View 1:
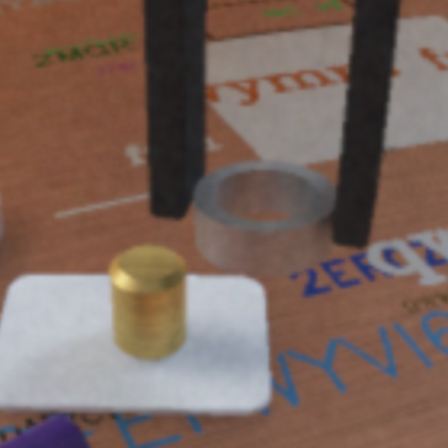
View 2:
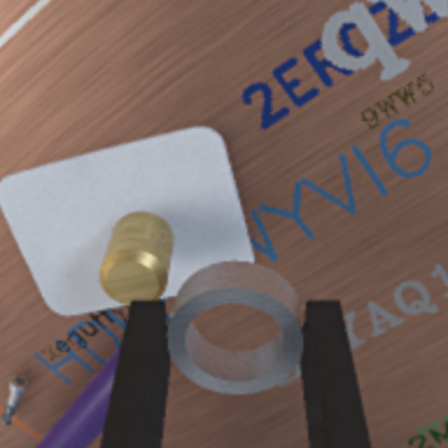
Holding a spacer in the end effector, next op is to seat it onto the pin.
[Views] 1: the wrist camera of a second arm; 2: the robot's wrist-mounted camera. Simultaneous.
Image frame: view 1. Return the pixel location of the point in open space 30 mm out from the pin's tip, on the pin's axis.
(144, 140)
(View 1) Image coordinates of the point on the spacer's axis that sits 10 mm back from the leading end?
(265, 195)
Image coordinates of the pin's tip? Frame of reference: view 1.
(148, 262)
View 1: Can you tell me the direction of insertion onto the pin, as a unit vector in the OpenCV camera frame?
[0.04, 0.69, 0.72]
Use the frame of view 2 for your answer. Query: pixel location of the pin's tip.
(131, 283)
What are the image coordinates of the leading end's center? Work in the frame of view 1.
(265, 238)
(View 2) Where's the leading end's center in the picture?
(237, 315)
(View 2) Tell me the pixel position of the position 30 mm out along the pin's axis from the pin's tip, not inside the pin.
(111, 370)
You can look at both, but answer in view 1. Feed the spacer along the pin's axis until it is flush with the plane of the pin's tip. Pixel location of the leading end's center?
(262, 282)
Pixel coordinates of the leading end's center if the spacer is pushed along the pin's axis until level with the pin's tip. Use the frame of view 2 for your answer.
(237, 285)
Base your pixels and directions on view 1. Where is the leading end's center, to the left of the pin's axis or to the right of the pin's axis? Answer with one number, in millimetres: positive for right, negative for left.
24.3
